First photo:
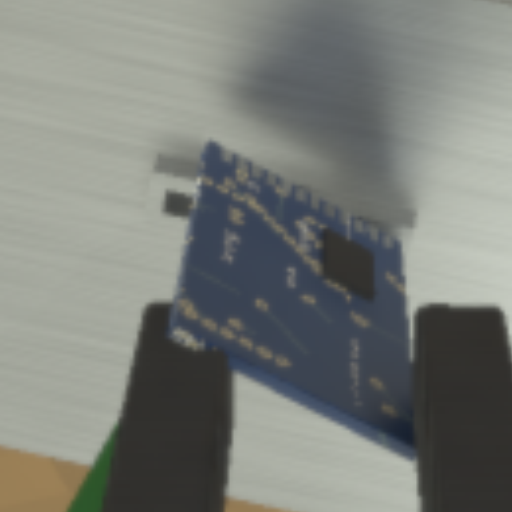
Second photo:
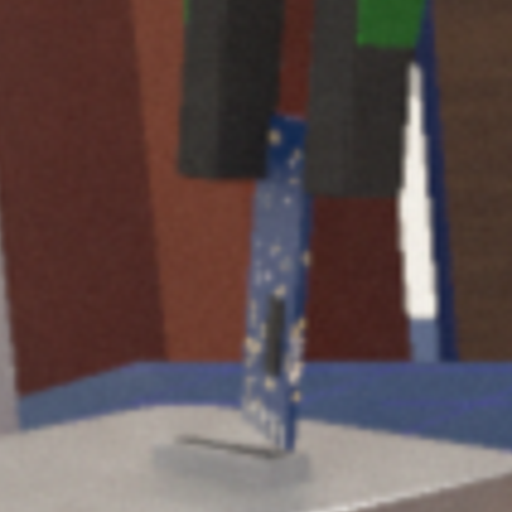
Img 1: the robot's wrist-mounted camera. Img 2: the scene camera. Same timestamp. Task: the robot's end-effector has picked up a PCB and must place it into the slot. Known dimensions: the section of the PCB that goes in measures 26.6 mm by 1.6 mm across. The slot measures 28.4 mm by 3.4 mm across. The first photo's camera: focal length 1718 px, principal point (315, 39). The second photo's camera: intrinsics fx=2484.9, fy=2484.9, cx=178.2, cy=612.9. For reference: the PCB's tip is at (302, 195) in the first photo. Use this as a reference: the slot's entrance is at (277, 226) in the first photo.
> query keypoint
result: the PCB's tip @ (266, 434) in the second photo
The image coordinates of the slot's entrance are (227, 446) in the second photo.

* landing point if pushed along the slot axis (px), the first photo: (304, 190)
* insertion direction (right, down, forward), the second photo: [0.10, 0.97, 0.24]
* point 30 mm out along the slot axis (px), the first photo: (238, 370)
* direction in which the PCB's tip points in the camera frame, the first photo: [0.01, -0.31, 0.95]
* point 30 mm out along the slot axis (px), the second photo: (208, 248)

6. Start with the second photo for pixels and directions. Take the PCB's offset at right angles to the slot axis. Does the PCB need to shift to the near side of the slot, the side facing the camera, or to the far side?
near
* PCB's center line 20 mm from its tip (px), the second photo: (275, 302)

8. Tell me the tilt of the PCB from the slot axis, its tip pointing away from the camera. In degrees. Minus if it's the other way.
0
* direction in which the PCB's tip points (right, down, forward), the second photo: [-0.06, 0.97, 0.24]
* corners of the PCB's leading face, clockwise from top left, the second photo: (240, 418), (250, 419), (294, 451), (284, 450)

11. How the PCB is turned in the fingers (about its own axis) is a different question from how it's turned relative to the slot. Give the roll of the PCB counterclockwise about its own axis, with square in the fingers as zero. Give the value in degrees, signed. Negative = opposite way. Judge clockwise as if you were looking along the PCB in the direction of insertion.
-30

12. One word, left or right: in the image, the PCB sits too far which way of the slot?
right

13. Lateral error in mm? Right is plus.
6 mm

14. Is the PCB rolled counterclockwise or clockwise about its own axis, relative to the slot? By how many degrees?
19 deg clockwise

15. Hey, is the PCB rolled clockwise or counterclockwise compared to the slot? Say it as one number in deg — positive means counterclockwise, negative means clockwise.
-19
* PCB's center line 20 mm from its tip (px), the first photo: (300, 267)

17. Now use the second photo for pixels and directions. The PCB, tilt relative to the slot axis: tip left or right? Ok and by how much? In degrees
9 deg left
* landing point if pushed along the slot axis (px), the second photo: (267, 441)

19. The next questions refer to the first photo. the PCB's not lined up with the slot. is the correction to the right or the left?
to the left

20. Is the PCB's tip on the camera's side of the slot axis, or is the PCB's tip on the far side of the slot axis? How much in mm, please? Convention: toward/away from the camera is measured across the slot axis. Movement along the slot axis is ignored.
6 mm to the camera's side
